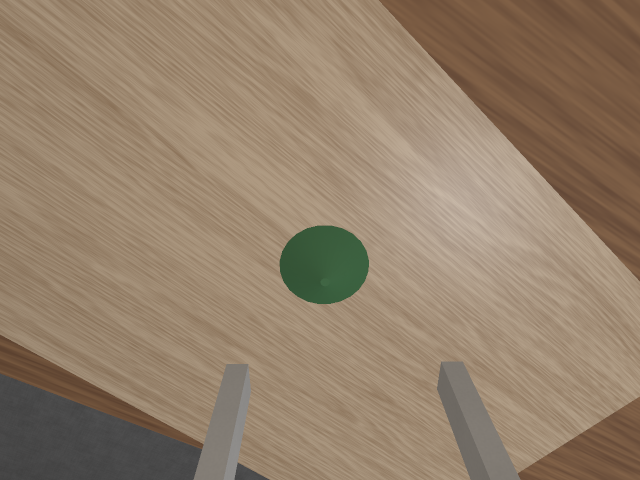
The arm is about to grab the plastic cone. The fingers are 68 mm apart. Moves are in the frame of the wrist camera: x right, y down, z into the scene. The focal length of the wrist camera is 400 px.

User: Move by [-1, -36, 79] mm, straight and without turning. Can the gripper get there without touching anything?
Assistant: Yes

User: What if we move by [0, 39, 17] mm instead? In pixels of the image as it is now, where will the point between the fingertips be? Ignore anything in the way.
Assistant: [341, 453]

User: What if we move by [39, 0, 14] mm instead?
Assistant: [441, 361]

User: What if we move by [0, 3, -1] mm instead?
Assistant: [344, 382]
